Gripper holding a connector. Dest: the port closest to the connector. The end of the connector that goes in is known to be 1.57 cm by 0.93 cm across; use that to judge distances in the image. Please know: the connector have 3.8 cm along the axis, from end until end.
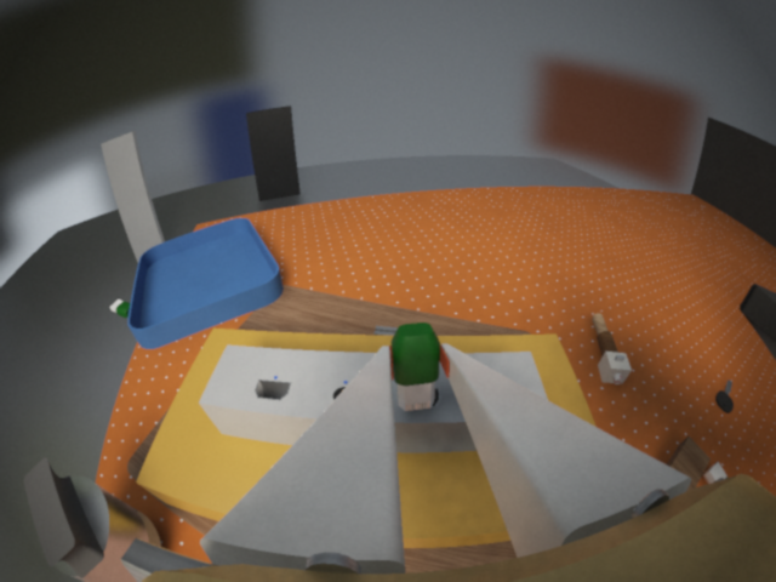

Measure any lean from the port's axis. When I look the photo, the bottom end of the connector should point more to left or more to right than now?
left

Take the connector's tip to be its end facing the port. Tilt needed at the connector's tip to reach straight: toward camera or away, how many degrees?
Away, 10°

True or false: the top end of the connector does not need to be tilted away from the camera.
True

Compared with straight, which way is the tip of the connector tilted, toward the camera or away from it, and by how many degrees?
Toward the camera, 10°

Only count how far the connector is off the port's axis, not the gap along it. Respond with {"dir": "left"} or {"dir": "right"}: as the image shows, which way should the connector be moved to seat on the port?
{"dir": "right"}

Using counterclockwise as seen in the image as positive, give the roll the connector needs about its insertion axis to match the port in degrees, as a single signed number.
-7

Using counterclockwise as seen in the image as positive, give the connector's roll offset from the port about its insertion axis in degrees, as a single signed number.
7

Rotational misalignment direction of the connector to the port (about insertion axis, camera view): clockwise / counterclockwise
counterclockwise

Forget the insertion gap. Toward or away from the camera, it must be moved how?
Away from the camera

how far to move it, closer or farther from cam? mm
farther, 5.3 mm
